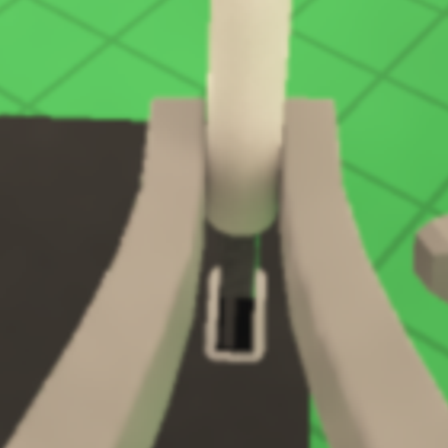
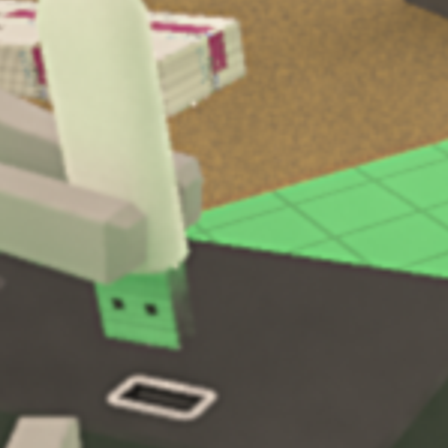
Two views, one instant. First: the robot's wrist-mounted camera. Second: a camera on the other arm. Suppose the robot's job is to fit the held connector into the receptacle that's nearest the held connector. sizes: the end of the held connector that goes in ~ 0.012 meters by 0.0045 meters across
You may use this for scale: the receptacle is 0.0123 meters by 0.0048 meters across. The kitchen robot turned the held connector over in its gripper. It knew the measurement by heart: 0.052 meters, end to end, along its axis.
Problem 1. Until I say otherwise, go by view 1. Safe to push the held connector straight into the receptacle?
Yes. It's lined up and straight, so push it straight in.

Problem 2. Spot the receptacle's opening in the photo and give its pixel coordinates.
(236, 312)

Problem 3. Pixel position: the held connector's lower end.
(237, 260)

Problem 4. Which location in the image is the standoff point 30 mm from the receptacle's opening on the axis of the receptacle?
(239, 142)

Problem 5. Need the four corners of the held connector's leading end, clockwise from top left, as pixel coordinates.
(219, 222), (255, 224), (255, 299), (217, 298)

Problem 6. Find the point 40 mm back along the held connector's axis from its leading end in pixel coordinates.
(249, 8)

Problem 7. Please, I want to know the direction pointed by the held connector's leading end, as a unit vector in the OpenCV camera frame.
[-0.03, 0.83, 0.56]

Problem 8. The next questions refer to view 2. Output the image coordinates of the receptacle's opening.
(161, 397)

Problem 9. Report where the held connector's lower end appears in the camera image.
(150, 335)

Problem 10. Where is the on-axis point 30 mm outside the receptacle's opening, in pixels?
(127, 201)

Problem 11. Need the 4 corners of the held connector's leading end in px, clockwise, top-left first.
(105, 336), (123, 320), (196, 333), (178, 350)

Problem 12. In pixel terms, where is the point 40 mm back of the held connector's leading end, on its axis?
(99, 58)

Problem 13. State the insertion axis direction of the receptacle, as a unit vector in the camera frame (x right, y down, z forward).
[0.09, 0.91, 0.40]

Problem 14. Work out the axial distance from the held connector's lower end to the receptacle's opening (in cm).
1.0 cm

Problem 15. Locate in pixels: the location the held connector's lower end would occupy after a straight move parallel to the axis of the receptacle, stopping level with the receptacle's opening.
(161, 397)

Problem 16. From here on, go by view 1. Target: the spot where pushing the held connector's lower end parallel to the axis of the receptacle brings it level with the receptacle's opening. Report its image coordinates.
(235, 313)
